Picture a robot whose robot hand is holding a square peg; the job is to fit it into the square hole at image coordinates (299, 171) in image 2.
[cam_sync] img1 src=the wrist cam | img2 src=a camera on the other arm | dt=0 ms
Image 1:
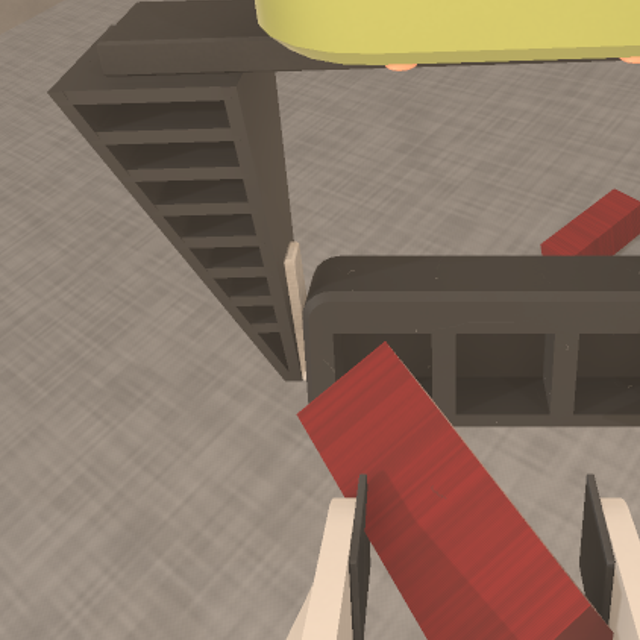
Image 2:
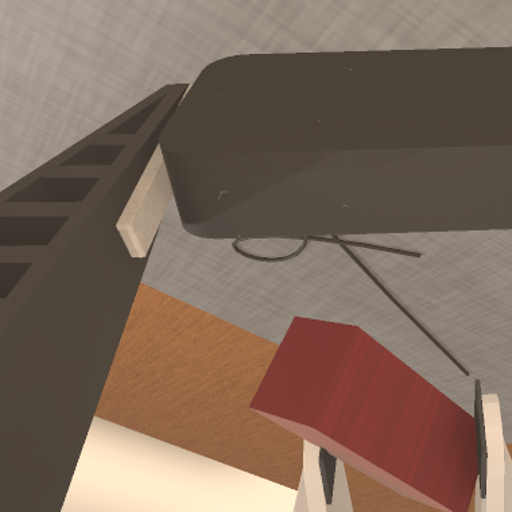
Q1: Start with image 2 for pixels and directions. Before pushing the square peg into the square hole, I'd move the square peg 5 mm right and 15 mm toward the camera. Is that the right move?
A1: No. That move goes the wrong way. Tilt the square peg's back end 32° left, pivoting on its tip. Turn it 29° clockwise, as seen from its back end. Shift the square peg 5 mm right and 15 mm away from the camera. Then guide it straight in.
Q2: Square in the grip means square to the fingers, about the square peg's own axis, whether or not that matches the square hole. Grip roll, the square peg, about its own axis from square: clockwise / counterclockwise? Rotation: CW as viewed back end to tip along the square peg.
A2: Counterclockwise
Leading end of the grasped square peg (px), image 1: (365, 403)
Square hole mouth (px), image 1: (383, 375)
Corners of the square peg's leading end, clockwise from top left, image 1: (296, 414), (385, 341), (428, 394), (347, 462)
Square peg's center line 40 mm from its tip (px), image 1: (511, 615)
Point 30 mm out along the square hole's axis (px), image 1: (372, 483)
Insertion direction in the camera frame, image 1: [0.00, -0.38, 0.93]
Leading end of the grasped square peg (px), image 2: (302, 366)
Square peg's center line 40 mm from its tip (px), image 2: (424, 449)
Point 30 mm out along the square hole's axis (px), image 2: (318, 296)
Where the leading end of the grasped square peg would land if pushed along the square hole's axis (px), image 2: (278, 233)
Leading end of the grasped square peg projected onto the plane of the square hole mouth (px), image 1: (378, 304)
